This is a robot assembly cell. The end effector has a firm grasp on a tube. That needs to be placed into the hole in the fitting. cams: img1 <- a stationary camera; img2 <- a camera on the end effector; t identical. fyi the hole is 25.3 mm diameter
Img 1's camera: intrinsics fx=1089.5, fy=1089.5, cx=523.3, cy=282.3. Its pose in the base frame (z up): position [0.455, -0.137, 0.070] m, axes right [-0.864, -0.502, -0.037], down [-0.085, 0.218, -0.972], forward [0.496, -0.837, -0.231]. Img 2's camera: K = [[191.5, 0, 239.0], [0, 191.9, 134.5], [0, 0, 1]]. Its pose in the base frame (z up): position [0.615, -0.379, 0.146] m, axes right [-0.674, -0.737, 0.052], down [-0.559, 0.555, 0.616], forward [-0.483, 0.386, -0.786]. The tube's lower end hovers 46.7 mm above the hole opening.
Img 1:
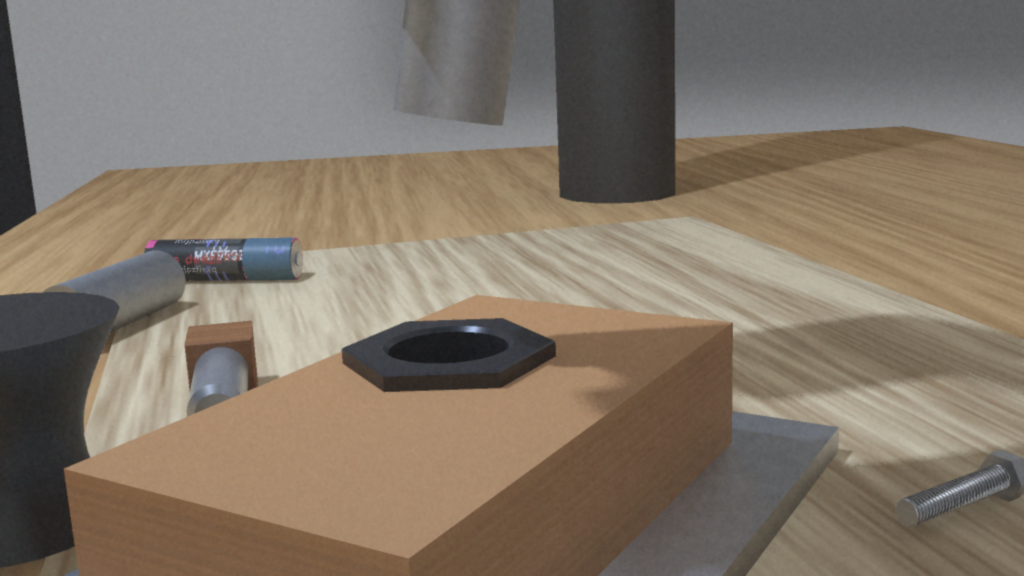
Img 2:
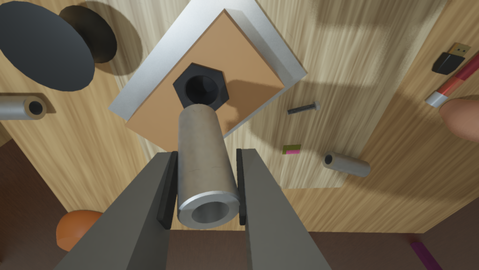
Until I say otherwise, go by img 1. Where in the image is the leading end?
(447, 117)

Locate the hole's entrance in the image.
(448, 343)

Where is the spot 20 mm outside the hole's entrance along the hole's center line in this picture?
(443, 250)

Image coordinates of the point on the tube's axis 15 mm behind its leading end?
(457, 43)

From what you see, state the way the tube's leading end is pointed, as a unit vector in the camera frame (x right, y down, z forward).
[-0.14, 0.97, 0.18]

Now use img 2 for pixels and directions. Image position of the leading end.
(198, 121)

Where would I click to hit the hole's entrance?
(201, 92)

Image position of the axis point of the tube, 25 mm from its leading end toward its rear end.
(202, 149)

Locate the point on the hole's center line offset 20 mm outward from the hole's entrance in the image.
(198, 104)

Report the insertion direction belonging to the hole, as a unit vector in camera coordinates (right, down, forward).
[-0.05, -0.62, 0.79]

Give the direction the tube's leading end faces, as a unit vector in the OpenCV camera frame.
[-0.24, -0.60, 0.76]

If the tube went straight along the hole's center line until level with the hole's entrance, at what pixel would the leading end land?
(205, 87)

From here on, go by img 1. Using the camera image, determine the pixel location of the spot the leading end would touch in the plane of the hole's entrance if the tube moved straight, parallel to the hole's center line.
(459, 337)

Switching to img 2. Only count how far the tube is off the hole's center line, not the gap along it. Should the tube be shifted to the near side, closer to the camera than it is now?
No

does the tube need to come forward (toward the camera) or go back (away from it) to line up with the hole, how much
back, 5 mm

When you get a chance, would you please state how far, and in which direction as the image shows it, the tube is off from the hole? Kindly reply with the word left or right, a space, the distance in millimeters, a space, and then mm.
right 2 mm

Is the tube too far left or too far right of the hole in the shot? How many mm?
Right, 2 mm

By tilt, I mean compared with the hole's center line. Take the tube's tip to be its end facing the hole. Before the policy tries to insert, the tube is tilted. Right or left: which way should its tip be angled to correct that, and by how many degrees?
Right, 10.2 degrees

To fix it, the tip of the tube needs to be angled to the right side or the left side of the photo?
It needs to be angled to the right side.
